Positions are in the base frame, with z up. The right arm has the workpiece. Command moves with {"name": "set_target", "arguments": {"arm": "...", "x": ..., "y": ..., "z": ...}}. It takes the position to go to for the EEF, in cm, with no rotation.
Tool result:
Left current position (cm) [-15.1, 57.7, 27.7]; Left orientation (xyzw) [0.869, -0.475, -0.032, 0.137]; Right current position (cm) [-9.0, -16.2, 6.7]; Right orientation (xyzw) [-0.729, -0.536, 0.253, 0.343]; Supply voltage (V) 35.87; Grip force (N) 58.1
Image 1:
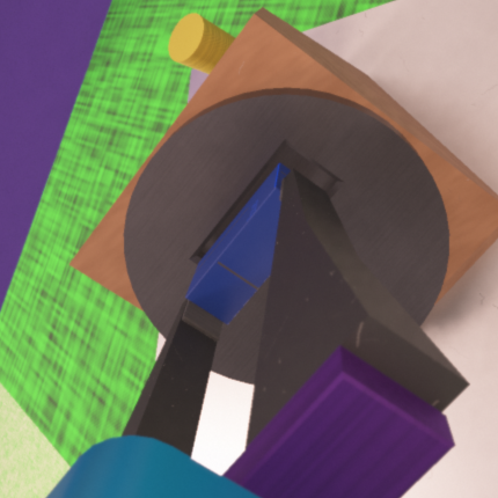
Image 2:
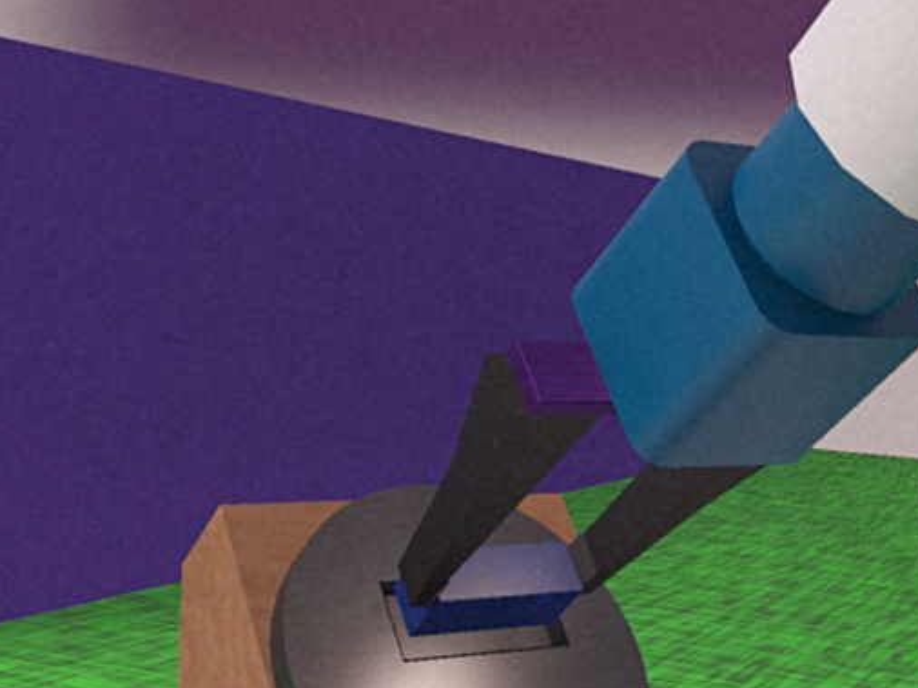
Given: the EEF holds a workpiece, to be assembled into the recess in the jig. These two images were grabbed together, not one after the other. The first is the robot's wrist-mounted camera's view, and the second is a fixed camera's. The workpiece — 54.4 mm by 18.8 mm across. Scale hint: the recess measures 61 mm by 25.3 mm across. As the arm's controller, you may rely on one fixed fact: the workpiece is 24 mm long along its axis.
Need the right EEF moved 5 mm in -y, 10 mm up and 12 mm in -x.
{"name": "set_target", "arguments": {"arm": "right", "x": -10.2, "y": -16.7, "z": 7.7}}
